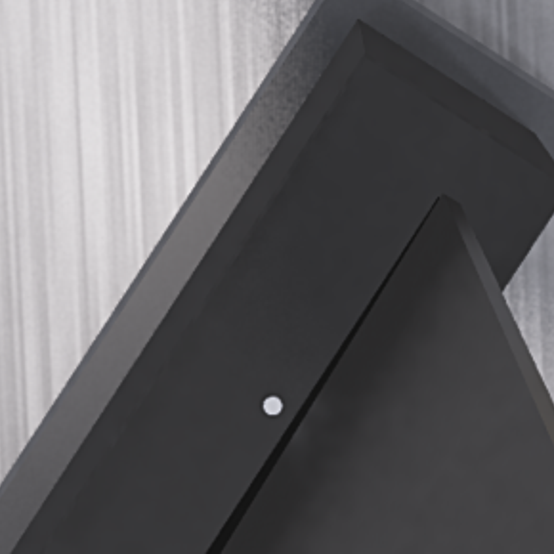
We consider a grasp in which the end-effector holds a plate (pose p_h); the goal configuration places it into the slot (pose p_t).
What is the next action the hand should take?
Shift the plate 2.3 mm to the far side. Then push it straight in.
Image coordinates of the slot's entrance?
[303, 424]
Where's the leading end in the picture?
[306, 432]
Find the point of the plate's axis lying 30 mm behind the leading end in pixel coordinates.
[314, 539]
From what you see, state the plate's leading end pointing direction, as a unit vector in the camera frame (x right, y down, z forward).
[-0.02, -0.05, 1.00]
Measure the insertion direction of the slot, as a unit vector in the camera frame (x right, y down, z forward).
[0.01, -0.02, 1.00]
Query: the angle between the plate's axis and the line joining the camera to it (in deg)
18.8°
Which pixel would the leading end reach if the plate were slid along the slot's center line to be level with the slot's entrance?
[307, 404]
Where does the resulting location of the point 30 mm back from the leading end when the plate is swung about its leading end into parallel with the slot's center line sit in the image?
[305, 530]
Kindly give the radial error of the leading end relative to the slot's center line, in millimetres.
2.4 mm
